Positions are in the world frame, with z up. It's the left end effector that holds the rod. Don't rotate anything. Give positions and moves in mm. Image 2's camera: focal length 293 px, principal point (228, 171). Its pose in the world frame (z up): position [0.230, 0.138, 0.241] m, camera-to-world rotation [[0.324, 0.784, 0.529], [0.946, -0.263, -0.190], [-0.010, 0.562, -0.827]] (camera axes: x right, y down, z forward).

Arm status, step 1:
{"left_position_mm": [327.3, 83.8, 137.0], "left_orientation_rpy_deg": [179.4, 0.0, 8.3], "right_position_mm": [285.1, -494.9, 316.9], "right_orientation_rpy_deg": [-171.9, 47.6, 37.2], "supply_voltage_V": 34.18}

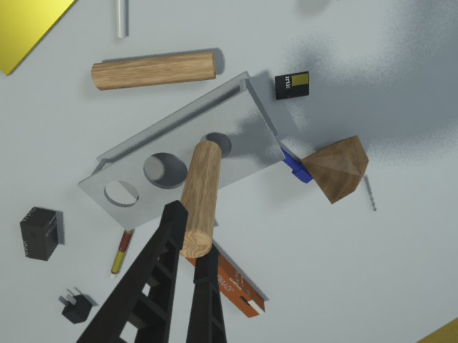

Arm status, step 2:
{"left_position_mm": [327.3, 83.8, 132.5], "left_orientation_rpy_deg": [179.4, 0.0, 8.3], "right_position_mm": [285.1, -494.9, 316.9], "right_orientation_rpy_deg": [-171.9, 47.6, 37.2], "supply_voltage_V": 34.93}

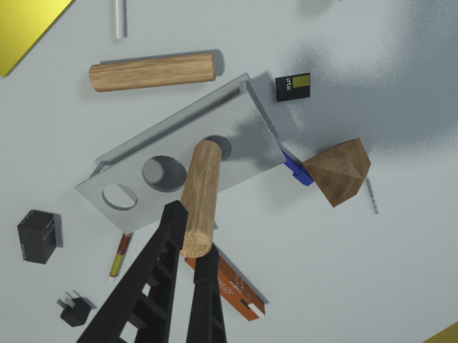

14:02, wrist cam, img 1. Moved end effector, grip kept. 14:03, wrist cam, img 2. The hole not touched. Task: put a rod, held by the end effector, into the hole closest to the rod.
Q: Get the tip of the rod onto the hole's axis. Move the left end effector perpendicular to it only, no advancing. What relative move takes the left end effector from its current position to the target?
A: [0.3, 5.6, 0.0]
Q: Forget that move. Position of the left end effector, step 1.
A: [327.3, 83.8, 137.0]
